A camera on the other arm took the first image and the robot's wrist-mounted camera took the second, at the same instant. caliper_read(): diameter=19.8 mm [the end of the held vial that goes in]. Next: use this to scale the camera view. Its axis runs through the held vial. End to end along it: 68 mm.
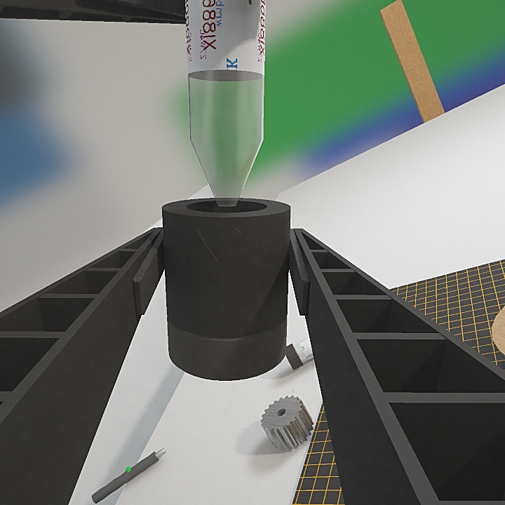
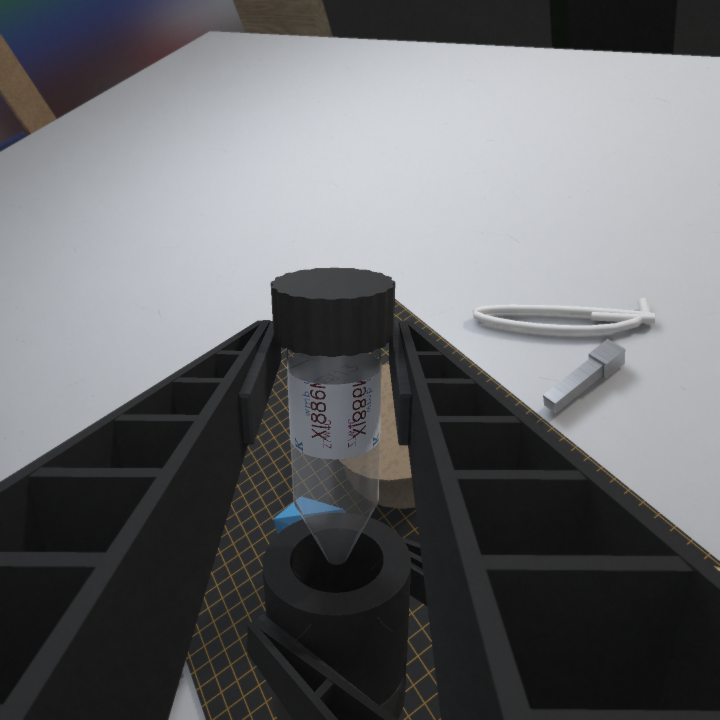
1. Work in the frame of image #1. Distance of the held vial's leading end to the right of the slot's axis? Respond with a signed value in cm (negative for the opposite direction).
0.0

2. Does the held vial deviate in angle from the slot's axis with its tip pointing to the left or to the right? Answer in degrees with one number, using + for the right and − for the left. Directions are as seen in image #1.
0.0

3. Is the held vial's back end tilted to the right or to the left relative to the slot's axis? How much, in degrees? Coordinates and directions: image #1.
0.0 degrees
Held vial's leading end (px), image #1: (226, 205)
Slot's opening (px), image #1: (226, 206)
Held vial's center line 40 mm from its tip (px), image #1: (225, 49)
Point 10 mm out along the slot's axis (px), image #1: (226, 169)
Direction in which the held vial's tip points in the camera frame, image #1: [-0.01, 0.97, 0.25]
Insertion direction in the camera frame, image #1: [-0.01, 0.97, 0.25]
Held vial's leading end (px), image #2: (336, 557)
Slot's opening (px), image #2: (336, 558)
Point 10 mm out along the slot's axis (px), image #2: (336, 524)
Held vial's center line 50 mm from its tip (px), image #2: (334, 367)
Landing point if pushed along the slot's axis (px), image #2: (336, 558)
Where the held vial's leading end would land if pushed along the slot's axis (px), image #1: (226, 206)
